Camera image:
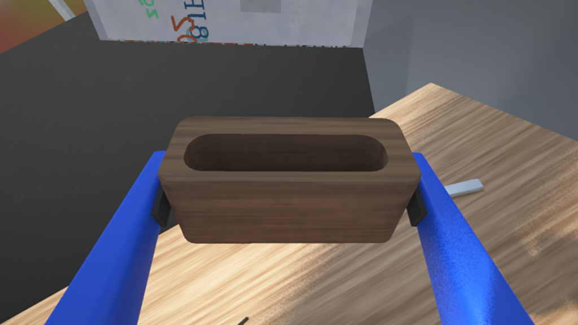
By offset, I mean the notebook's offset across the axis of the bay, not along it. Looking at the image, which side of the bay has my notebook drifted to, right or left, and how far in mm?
Left, 14.0 mm

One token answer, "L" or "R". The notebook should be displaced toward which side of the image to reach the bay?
R

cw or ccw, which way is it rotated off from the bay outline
cw

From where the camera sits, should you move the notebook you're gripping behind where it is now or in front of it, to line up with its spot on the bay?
In front
